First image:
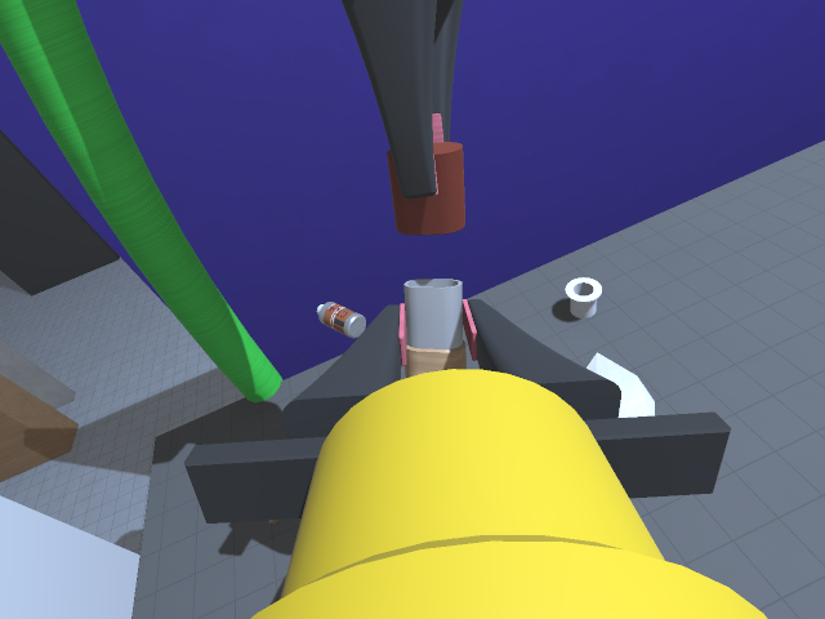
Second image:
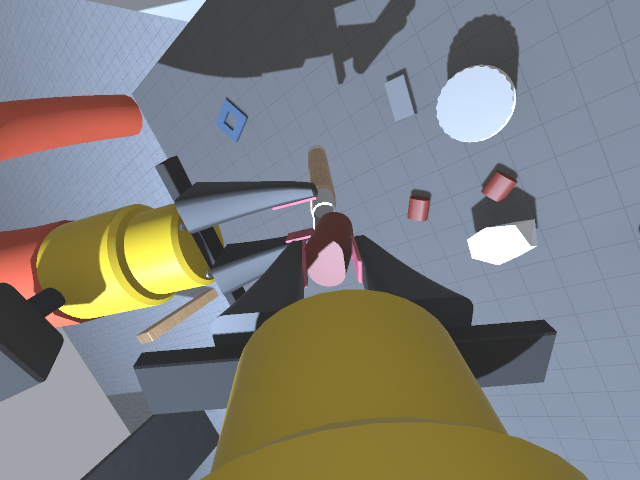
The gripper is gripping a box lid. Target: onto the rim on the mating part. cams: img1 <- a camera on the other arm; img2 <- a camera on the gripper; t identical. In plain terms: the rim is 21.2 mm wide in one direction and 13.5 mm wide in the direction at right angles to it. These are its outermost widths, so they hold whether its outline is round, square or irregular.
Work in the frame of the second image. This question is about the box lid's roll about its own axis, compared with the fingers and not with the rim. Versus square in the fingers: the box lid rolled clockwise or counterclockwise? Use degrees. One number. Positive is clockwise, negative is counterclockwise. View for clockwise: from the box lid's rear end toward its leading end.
-4
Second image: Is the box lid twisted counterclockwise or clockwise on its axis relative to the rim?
Counterclockwise
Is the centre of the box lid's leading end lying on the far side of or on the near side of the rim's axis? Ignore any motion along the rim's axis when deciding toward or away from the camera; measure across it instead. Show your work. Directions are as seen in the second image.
The second image: leading end at (336, 234), rim at (325, 220)
The first image: leading end at (430, 225), rim at (432, 283)
Let g be the gap along the axis, d the offset away from the second image's camera, and s the offset to the right in the second image
s ≈ 4.8 mm
In the second image it looks 8.0 mm out along the axis: 0.43 g + 0.9 d - 0.03 s = 8.0
In the first image it looks 20.8 mm out along the axis: 0.97 g - 0.02 d + 0.23 s = 20.8
Solving: g = 20.3 mm, d = -0.6 mm
Final answer: Near side
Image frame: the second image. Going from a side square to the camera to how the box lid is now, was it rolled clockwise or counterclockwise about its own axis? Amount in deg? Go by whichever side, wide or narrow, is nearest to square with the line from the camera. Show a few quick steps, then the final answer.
Across its leading end, its midline runs from (319, 234) to (353, 234)
Square to the camera, that would run from (320, 228) to (352, 240)
So it's rolled about 26° counterclockwise
Final answer: 26 deg counterclockwise
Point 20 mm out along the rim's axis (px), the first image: (431, 227)
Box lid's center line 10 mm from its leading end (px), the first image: (428, 198)
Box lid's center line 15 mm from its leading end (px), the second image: (330, 249)
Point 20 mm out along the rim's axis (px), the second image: (327, 236)
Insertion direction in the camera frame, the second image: [-0.04, -0.48, 0.88]
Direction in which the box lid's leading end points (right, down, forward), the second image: [0.23, -0.49, 0.84]
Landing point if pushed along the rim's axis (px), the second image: (333, 217)
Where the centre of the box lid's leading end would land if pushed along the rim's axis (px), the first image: (432, 280)
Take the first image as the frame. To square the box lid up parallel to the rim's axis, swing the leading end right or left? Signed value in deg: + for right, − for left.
-3
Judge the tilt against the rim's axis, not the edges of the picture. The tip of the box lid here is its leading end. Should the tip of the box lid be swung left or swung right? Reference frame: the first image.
It should be swung left.
